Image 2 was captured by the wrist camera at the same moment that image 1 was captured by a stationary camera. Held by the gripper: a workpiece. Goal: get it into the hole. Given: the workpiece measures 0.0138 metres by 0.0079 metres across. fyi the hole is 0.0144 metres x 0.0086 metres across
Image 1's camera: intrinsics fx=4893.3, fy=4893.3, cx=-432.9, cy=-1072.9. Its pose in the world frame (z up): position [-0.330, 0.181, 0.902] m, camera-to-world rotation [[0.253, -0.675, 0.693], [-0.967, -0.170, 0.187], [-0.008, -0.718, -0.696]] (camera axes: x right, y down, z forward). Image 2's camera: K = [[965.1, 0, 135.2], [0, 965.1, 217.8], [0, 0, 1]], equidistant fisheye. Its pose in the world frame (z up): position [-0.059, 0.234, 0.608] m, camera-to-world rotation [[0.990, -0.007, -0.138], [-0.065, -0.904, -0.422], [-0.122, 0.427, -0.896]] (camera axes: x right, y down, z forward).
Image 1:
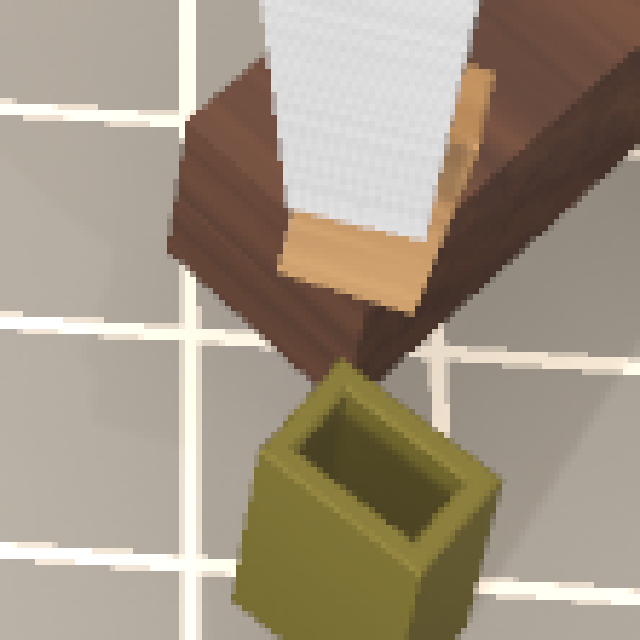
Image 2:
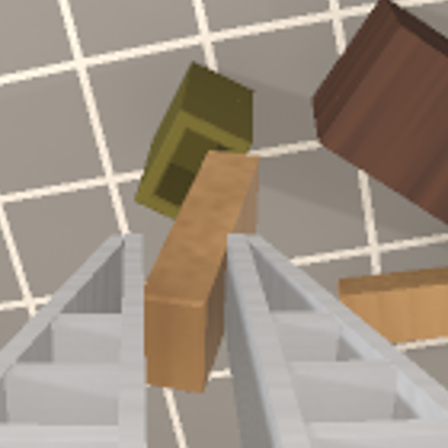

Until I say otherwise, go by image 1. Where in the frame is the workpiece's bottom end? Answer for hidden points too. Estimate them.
[352, 258]
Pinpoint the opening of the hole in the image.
[380, 463]
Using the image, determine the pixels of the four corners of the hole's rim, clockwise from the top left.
[347, 390], [464, 479], [414, 538], [297, 448]
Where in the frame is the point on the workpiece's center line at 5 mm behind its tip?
[359, 238]
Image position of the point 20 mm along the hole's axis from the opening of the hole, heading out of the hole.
[402, 361]
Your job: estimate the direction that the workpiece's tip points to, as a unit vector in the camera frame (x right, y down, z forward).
[-0.01, 0.60, 0.80]
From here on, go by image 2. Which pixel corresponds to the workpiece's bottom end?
[233, 191]
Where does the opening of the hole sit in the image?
[191, 173]
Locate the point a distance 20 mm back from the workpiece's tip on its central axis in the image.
[207, 256]
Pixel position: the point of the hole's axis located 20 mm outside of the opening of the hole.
[183, 221]
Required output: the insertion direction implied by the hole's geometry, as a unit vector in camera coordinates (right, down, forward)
[0.12, -0.43, 0.90]
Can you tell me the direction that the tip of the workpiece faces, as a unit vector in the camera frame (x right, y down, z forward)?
[0.26, -0.47, 0.84]
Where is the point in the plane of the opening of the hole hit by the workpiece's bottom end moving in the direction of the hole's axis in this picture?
[237, 140]
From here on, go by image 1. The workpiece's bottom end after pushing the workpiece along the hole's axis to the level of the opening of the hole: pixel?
[329, 376]
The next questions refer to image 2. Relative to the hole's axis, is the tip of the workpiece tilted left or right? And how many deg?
8° right
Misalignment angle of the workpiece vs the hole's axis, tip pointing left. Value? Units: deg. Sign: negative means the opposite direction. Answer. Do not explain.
-8
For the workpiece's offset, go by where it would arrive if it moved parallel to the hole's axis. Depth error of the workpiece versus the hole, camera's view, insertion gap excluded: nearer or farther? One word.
nearer
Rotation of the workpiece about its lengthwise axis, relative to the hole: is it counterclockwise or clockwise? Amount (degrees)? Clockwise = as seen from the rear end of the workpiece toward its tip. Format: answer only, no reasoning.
24° counterclockwise
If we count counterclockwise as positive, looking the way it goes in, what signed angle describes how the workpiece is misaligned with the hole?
24°
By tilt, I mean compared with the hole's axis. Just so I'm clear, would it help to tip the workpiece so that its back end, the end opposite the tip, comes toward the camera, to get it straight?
Yes
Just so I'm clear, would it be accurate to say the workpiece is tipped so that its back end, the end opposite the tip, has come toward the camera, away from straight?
No
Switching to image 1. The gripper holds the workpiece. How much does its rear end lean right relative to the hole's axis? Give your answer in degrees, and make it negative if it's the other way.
+4
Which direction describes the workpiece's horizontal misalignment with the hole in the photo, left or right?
Left
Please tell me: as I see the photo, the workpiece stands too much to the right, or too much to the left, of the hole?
Too much to the left
